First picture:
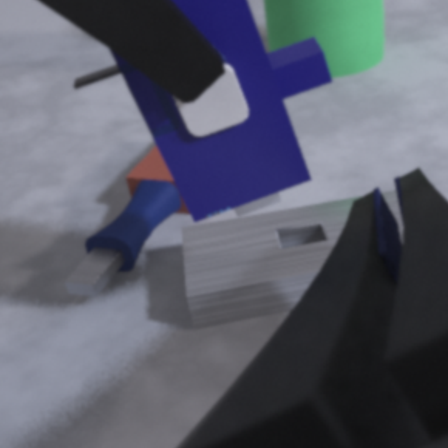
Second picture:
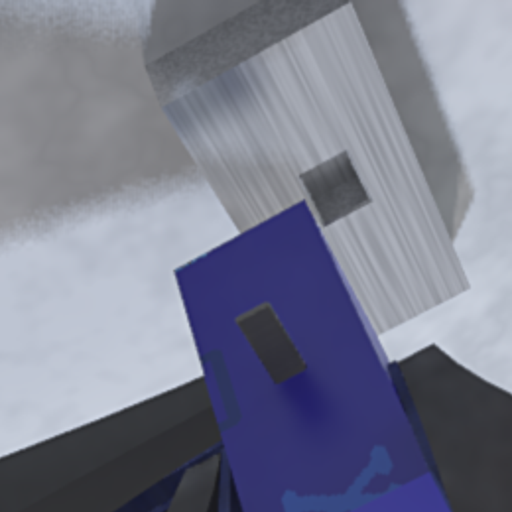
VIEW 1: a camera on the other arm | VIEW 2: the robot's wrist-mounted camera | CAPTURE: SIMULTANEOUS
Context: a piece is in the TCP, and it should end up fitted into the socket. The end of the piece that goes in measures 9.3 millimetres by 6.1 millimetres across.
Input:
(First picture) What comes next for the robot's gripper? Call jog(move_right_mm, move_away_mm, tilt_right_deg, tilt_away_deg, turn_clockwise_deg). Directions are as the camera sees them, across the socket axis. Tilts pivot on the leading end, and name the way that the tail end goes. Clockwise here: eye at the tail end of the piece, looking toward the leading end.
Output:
jog(8.4, 13.4, 12, 1, 0)
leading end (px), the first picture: [257, 201]
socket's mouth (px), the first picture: [301, 234]
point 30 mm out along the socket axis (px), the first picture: [288, 116]
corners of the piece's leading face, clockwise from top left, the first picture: [235, 202], [276, 187], [280, 201], [238, 216]
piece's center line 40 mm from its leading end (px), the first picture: [178, 13]
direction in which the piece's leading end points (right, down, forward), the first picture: [0.25, 0.78, 0.57]
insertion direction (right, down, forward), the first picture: [0.05, 0.83, 0.55]
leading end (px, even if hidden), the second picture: [268, 278]
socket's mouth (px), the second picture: [335, 189]
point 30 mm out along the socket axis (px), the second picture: [408, 336]
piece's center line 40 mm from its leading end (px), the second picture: [346, 477]
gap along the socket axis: 18.4 mm
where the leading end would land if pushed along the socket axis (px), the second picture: [231, 188]
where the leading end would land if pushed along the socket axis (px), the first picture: [268, 274]
